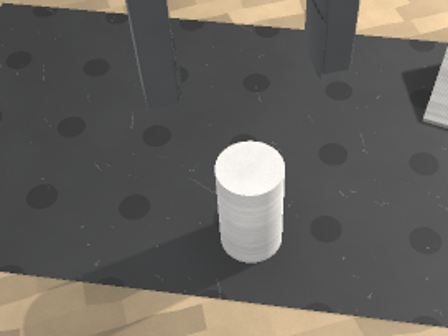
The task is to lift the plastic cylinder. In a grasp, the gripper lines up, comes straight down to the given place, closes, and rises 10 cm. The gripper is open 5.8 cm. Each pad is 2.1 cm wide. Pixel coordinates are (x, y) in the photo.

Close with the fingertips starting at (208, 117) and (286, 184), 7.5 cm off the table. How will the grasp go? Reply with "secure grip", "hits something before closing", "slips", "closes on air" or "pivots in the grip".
closes on air
